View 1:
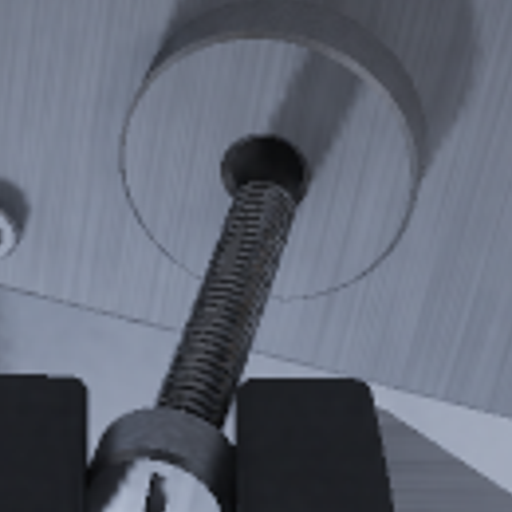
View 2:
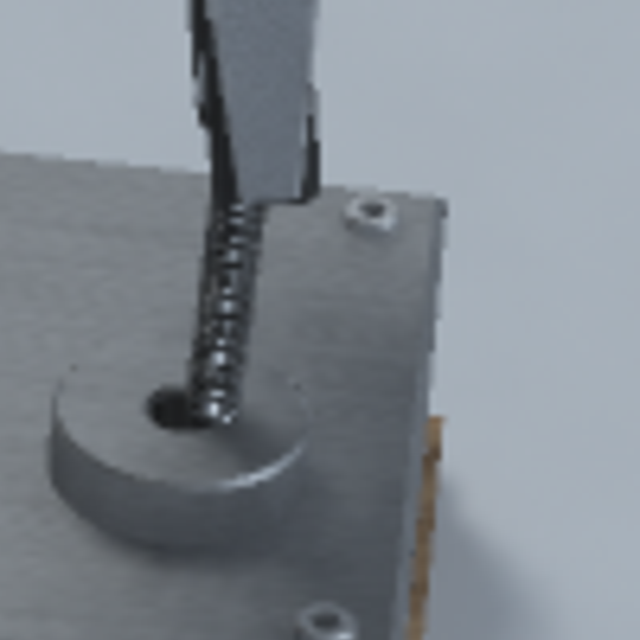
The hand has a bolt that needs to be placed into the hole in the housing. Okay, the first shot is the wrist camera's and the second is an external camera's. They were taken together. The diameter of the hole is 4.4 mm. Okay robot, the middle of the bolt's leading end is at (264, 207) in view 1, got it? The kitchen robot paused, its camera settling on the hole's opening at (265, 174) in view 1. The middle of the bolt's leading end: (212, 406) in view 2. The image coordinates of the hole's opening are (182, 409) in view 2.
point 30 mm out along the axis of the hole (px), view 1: (153, 473)
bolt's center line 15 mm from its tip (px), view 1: (213, 348)
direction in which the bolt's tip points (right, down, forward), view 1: [0.23, -0.59, 0.77]
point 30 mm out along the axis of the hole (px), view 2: (211, 38)
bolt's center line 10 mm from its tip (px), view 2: (227, 285)
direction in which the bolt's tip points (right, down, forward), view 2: [-0.11, 0.92, 0.39]
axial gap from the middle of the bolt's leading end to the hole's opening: 0.2 mm
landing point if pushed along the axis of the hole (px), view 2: (212, 409)
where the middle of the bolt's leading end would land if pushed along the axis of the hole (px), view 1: (264, 205)
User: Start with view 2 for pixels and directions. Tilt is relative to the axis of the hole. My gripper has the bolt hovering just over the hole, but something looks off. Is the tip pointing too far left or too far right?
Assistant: Too far left.
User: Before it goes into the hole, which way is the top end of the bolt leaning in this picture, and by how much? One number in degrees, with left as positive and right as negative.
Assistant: -2°
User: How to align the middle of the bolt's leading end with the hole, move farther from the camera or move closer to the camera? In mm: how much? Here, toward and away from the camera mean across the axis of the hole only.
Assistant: 0.3 mm closer
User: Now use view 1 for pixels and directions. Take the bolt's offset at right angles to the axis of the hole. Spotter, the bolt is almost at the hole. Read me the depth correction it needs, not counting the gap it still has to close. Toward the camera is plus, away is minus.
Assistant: +2.0 mm
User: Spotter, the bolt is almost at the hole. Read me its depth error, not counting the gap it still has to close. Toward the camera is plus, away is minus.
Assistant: -2.0 mm
